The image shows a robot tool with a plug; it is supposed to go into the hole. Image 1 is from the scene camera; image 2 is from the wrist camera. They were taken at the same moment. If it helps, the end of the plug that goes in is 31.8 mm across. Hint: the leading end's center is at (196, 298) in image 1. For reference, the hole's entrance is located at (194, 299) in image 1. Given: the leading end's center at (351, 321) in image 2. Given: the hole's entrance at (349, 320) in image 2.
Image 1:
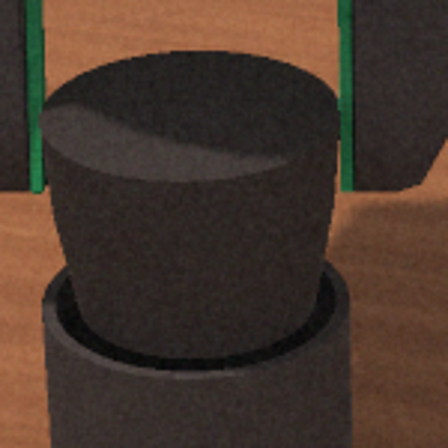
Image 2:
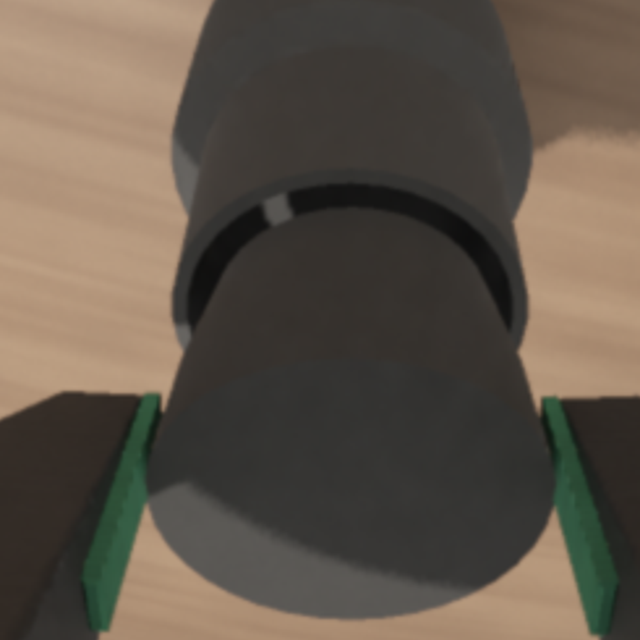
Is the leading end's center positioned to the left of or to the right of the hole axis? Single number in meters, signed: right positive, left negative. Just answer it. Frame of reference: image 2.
0.0002

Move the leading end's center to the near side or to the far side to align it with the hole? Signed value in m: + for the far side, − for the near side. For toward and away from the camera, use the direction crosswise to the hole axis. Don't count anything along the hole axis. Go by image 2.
0.0000
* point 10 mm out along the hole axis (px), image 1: (191, 222)
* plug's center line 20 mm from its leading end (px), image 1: (190, 142)
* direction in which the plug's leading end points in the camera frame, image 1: [0.07, 0.91, 0.40]
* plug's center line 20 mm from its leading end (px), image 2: (350, 474)
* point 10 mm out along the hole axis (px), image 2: (349, 390)
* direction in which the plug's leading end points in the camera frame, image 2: [0.00, -0.47, 0.88]
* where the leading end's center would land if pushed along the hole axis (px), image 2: (351, 320)
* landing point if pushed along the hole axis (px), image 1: (196, 299)
